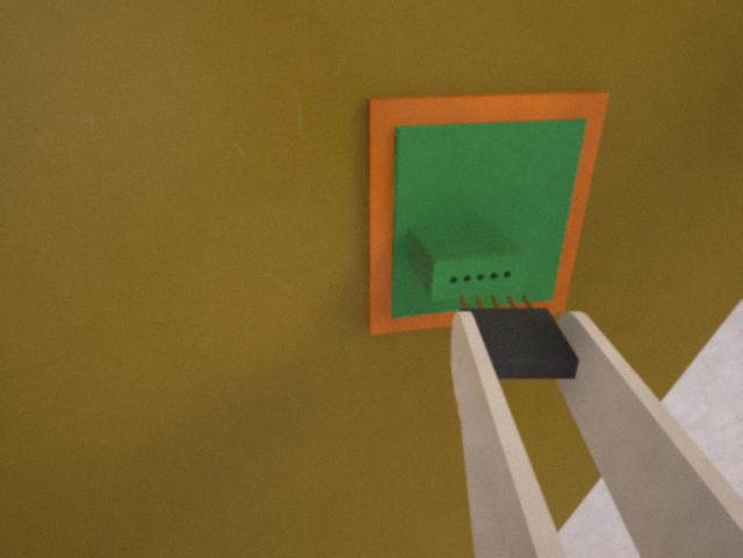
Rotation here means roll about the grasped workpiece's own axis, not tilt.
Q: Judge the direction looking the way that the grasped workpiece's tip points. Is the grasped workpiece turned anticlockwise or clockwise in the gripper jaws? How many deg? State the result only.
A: 0°
